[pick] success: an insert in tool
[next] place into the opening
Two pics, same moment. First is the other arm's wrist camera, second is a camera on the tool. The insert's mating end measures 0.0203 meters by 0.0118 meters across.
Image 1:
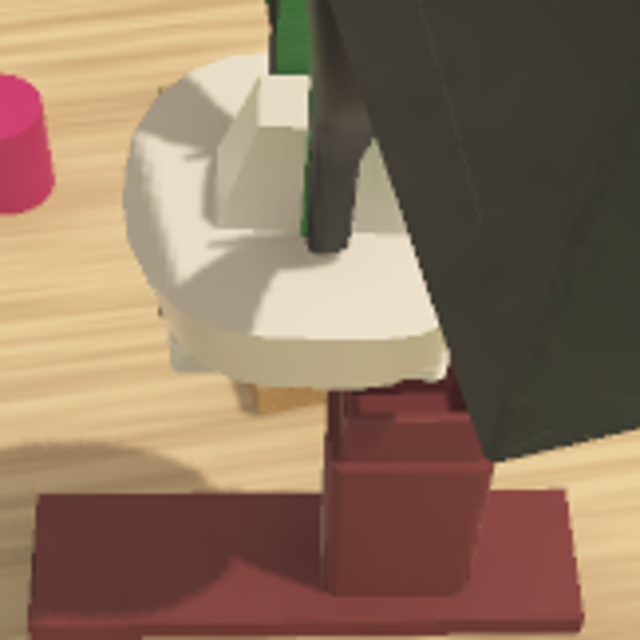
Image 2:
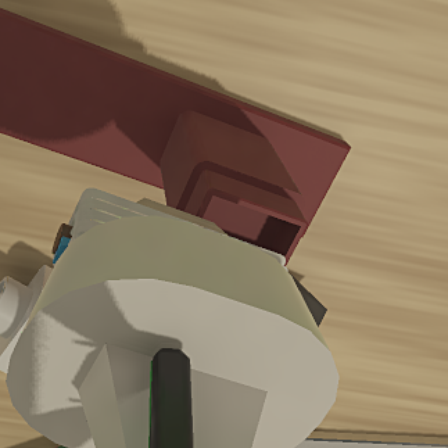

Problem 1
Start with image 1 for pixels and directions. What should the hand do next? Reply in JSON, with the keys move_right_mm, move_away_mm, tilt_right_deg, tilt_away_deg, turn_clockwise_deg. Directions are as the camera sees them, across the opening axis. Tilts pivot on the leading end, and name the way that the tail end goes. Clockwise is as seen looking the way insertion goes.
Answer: {"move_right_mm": 17.7, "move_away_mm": 2.3, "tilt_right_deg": -2, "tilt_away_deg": 12, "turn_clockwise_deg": -2}

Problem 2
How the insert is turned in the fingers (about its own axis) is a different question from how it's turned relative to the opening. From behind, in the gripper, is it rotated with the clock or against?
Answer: with

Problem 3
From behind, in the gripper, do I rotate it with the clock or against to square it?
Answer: against
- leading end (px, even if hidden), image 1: (305, 354)
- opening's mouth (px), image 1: (416, 383)
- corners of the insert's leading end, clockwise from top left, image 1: (258, 328), (353, 330), (353, 380), (257, 377)
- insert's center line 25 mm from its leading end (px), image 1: (314, 263)
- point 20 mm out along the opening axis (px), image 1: (429, 293)
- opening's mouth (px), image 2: (245, 235)
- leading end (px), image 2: (170, 226)
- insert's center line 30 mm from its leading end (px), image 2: (171, 337)
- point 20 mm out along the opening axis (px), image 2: (263, 283)
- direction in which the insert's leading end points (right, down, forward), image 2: [0.00, -0.63, 0.77]
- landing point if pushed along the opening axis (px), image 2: (167, 210)
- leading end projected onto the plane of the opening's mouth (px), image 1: (304, 386)

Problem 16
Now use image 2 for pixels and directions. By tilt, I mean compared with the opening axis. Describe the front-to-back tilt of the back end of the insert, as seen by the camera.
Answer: Leaning away from the camera

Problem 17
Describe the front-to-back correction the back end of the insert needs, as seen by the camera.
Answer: Leaning toward the camera

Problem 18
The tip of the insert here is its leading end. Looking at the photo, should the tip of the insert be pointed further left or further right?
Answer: It should be pointed further left.

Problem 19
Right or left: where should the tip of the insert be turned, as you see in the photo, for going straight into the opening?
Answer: left
